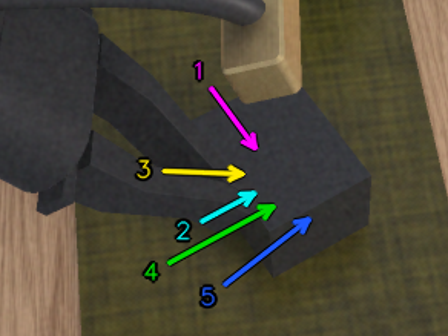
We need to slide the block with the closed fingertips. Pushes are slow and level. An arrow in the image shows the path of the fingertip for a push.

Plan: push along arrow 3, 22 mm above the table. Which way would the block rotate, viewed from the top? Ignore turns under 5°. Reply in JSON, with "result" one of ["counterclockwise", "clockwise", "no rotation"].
{"result": "clockwise"}
